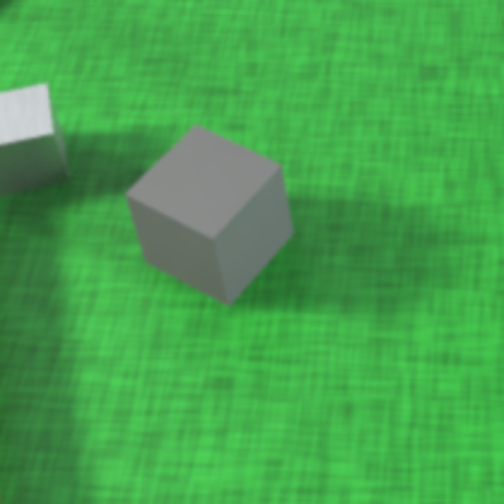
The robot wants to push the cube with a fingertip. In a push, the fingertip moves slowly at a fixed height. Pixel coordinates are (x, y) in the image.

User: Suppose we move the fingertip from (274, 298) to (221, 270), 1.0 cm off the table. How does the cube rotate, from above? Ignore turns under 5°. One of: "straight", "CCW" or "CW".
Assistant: CW
